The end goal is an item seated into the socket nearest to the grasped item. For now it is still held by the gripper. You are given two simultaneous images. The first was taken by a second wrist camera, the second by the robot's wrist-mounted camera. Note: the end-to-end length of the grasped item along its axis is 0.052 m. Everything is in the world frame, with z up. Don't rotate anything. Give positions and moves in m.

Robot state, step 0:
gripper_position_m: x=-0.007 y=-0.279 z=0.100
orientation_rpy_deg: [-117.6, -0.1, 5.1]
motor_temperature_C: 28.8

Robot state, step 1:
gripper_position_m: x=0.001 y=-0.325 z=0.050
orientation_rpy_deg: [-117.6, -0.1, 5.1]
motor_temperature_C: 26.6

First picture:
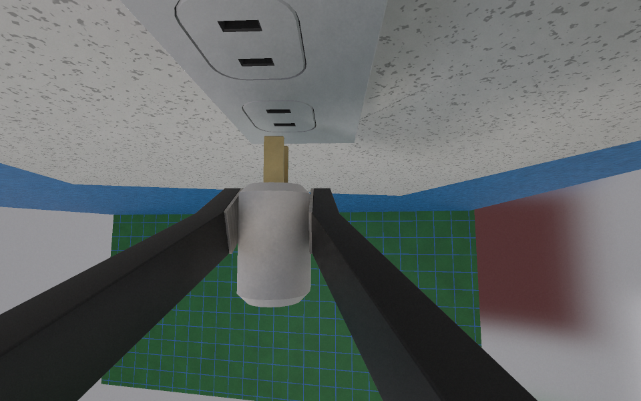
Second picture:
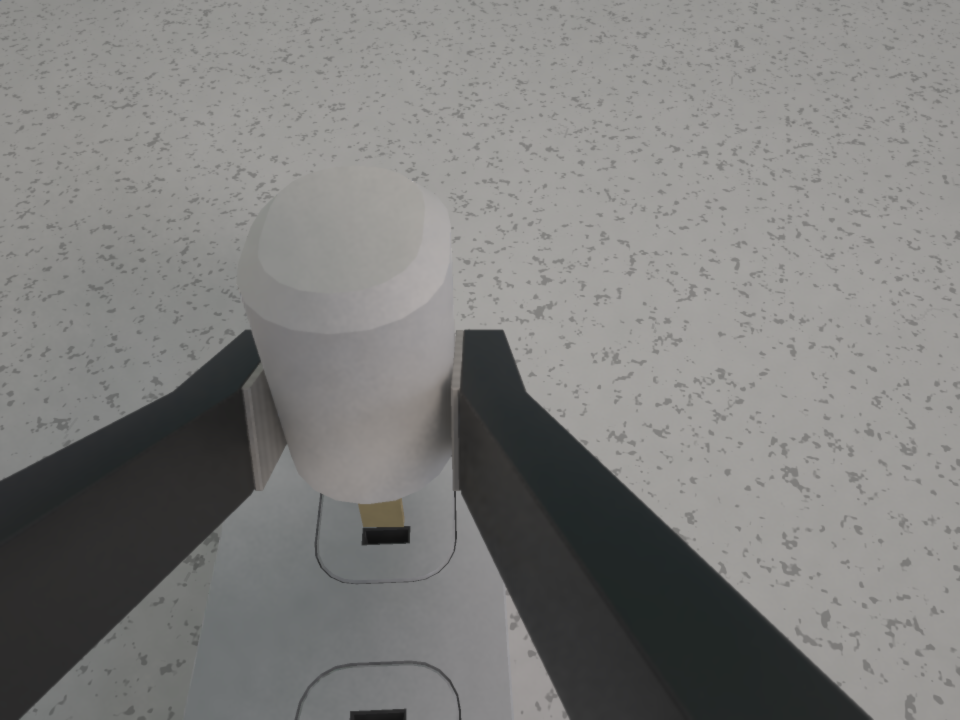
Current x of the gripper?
0.001 m

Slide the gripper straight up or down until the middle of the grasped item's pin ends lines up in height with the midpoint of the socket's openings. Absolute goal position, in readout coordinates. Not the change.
x=0.001 y=-0.325 z=0.041

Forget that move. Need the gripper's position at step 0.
x=-0.007 y=-0.279 z=0.100

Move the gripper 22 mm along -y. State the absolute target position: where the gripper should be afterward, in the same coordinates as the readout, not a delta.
x=0.001 y=-0.347 z=0.050
